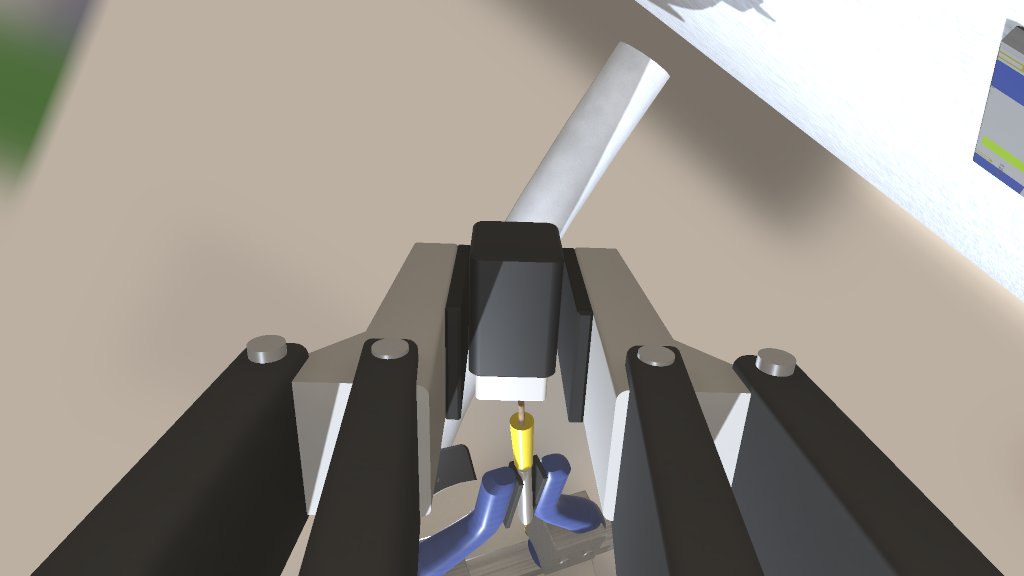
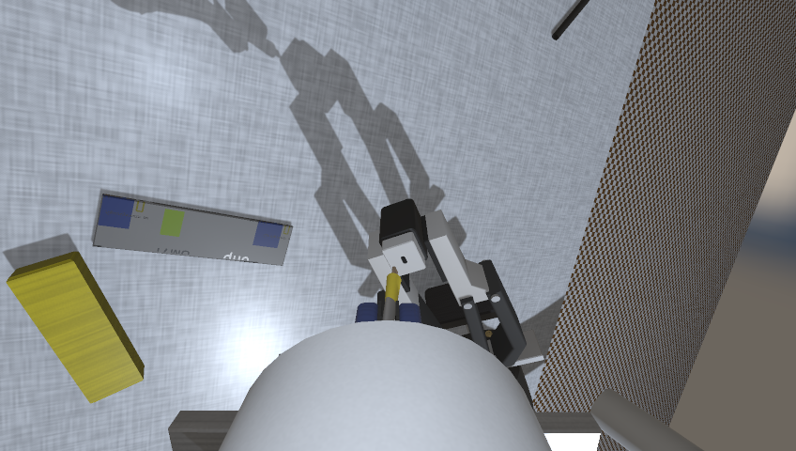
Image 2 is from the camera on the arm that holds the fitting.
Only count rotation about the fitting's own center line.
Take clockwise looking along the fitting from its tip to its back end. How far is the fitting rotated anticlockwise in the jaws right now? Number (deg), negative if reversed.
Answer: -22
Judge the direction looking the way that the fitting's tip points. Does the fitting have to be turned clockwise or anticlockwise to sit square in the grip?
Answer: clockwise
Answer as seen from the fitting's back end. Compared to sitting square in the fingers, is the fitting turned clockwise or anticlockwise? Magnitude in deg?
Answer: anticlockwise, 22°
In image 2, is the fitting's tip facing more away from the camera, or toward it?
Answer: away
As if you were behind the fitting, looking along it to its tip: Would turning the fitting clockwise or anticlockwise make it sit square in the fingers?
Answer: clockwise
